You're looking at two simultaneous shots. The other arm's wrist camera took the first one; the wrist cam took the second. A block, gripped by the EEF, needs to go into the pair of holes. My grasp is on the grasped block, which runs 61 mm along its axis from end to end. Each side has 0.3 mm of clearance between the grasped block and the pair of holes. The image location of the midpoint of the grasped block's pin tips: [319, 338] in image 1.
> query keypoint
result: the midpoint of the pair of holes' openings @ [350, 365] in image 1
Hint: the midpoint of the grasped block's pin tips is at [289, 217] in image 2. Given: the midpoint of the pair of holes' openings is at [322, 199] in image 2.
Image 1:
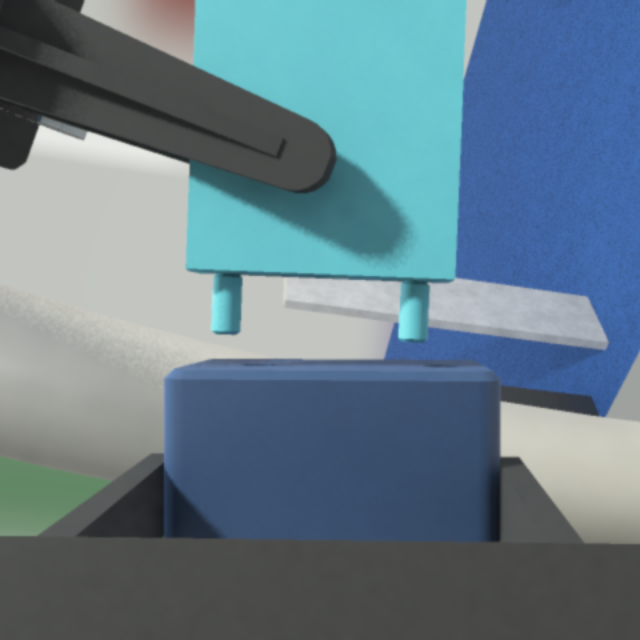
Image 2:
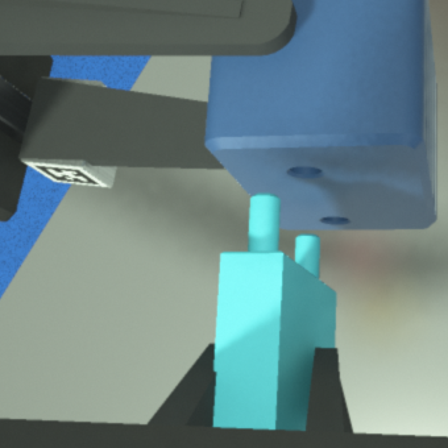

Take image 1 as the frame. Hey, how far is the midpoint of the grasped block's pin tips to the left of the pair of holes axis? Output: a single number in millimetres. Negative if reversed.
5.4
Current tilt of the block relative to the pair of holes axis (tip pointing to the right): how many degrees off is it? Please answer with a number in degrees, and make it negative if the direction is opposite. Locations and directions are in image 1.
-2
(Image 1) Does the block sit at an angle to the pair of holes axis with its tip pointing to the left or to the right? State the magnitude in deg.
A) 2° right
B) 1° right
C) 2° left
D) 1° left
C
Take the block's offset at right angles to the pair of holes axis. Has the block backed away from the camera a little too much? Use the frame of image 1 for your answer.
No
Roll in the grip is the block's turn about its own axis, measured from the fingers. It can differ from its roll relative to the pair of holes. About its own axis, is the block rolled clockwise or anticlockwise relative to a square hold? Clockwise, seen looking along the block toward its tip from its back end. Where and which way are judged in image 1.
Anticlockwise
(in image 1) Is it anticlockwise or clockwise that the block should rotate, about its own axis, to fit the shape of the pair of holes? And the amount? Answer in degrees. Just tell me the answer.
Clockwise, 2°
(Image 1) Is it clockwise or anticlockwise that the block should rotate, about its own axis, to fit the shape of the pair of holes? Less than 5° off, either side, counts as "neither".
neither
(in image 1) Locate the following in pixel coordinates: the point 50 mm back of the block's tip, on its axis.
[331, 44]
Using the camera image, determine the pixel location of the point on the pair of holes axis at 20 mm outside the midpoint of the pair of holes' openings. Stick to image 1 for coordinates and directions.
[350, 252]
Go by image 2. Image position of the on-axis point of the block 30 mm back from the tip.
[282, 385]
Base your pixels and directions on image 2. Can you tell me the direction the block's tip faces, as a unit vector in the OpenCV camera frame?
[0.03, -0.98, 0.21]
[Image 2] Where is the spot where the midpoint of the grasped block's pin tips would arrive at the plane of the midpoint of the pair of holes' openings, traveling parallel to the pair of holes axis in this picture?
[290, 191]
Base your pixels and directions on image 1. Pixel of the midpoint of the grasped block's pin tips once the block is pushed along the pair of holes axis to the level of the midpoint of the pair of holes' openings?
[319, 367]
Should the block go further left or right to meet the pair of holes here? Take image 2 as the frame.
right
